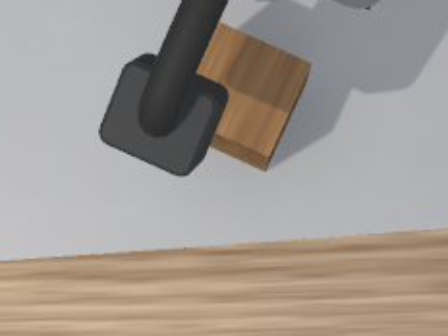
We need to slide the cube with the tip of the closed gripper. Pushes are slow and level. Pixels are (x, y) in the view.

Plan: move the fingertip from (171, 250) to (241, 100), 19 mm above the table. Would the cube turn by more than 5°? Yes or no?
No
